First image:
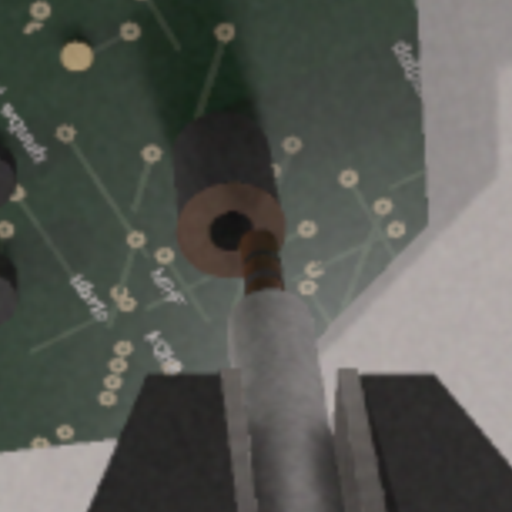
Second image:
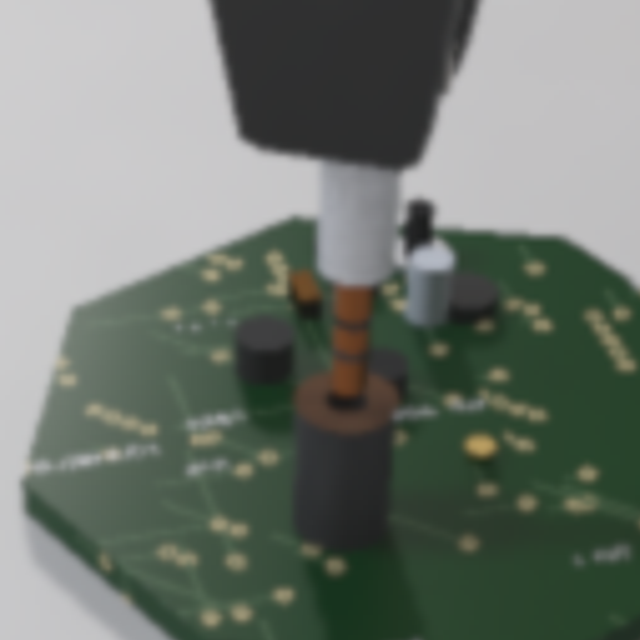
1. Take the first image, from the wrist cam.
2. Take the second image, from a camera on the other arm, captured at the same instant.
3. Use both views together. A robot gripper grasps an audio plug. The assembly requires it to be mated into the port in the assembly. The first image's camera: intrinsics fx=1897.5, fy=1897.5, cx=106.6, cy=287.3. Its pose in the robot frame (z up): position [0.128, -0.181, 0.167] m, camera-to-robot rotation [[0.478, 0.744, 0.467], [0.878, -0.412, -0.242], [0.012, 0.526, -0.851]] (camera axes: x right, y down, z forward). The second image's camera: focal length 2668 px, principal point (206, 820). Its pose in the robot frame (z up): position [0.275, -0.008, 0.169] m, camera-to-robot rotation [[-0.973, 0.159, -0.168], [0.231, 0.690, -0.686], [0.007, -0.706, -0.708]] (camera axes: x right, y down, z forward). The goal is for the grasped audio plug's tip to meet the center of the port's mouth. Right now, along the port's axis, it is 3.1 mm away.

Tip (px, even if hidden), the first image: (258, 242)
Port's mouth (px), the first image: (231, 231)
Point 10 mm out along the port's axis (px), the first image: (239, 287)
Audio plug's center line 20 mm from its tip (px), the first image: (275, 365)
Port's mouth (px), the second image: (346, 400)
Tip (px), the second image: (349, 388)
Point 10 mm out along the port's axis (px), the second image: (351, 314)
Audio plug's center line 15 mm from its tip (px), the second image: (356, 254)
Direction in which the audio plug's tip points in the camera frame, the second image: [-0.01, 0.71, 0.70]
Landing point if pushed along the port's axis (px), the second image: (347, 415)
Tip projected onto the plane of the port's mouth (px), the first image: (255, 225)
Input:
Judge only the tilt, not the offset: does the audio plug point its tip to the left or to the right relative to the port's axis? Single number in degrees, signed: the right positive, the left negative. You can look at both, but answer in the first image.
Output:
+1
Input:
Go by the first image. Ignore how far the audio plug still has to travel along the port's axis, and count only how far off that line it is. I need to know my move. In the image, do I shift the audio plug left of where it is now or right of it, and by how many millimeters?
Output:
Left of it, 2 mm
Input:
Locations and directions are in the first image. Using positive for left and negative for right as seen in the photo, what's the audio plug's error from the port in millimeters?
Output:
-2 mm
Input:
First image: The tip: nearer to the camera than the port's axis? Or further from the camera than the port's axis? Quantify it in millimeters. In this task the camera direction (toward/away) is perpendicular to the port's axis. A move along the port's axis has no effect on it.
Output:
0 mm
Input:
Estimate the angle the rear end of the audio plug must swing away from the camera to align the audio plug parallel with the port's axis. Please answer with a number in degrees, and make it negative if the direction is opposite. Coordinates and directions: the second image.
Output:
-1
